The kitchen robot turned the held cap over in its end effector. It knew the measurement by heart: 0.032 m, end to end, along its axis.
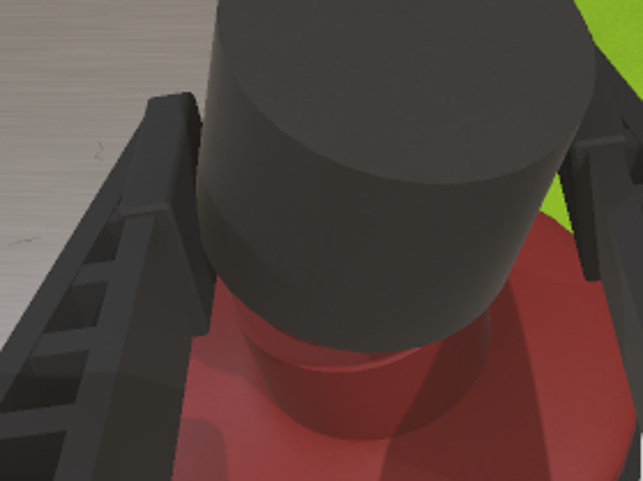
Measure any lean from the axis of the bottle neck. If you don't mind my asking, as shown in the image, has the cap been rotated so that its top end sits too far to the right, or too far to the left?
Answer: Its top end sits 18° too far to the right.
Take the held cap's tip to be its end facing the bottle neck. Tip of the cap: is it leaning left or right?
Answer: Left.
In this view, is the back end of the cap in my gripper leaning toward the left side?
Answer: No
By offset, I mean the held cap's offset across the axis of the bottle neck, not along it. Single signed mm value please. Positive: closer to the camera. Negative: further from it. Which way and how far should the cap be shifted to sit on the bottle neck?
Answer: -5.5
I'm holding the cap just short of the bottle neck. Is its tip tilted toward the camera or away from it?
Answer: Away from the camera.
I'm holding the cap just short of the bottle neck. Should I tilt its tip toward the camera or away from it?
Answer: Toward the camera.
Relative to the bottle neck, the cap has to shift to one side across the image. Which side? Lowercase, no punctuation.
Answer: left
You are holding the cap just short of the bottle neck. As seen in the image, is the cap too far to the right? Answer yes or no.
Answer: Yes
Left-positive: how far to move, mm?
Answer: 2.4 mm
